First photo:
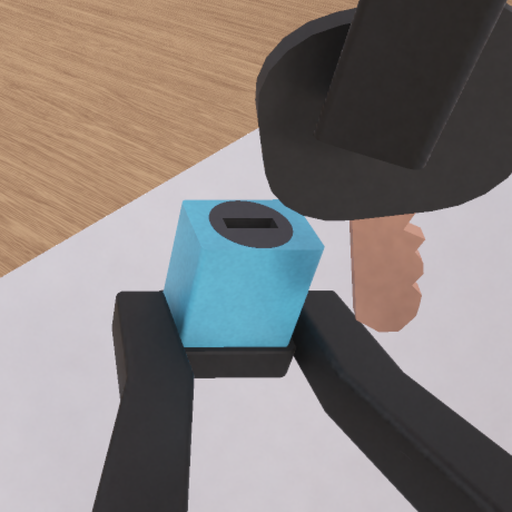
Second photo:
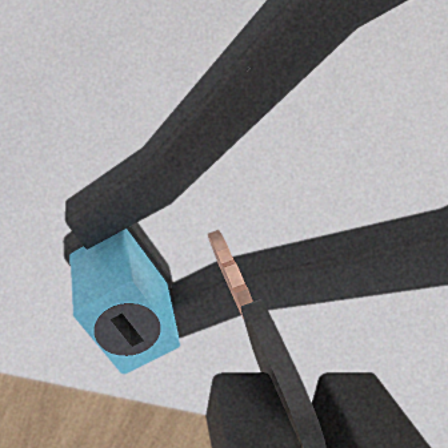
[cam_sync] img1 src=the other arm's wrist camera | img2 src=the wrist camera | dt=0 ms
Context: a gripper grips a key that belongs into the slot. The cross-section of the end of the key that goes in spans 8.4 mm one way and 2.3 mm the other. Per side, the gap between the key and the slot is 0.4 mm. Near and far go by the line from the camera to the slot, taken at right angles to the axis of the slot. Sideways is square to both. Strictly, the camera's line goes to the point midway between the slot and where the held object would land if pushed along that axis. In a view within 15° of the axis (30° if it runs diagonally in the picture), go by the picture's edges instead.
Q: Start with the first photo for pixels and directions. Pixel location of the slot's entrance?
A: (250,223)
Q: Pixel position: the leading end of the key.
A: (387,325)
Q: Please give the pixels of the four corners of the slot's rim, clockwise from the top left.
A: (222,218), (272,218), (278,228), (227,228)
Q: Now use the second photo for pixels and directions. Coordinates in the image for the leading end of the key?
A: (213,235)
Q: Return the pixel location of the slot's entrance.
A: (127,330)
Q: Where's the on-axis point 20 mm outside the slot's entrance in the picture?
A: (135,391)
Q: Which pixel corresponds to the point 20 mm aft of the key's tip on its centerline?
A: (249,313)
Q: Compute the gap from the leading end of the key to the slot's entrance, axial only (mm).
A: 0.9
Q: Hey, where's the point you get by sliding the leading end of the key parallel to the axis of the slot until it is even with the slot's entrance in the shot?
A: (213,233)
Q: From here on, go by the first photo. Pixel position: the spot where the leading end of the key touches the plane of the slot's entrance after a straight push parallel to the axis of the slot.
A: (385,330)
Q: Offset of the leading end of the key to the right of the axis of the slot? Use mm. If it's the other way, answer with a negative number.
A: 23.7
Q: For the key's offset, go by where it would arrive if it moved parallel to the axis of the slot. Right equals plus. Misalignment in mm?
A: 23.7 mm
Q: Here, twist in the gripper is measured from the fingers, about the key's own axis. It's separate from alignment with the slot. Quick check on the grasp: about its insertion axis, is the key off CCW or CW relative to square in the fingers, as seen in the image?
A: CCW
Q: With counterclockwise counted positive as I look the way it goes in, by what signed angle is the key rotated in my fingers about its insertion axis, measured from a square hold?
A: 22.2°
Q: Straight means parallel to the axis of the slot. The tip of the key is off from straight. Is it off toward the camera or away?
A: away
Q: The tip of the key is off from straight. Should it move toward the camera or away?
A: toward
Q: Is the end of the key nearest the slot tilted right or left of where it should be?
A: right
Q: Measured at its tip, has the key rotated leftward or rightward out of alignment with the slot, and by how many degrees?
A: Rightward, 16.1°
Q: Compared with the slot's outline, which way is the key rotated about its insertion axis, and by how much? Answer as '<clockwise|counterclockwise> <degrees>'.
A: clockwise 13.4
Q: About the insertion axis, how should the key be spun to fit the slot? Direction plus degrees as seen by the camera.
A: CCW 13.4°
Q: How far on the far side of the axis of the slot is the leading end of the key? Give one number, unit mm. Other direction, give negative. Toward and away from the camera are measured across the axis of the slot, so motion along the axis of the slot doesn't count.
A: -16.2
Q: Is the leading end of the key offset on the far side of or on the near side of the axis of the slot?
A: near side
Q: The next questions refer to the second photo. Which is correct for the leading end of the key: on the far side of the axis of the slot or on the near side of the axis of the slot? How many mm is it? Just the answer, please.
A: 19.4 mm to the near side
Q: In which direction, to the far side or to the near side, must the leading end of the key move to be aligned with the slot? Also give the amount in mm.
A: 19.4 mm to the far side
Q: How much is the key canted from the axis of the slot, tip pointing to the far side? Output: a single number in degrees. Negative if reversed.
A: -18.3
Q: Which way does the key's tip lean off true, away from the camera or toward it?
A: Toward
